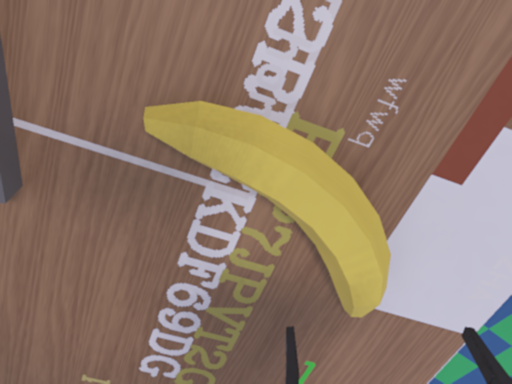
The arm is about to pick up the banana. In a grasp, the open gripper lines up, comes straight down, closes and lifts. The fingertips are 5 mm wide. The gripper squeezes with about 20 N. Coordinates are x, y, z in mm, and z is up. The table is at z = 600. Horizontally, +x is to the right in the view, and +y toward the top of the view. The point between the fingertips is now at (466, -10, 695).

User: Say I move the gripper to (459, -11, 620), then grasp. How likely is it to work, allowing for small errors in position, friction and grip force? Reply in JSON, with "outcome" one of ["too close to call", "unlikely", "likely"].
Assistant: {"outcome": "unlikely"}
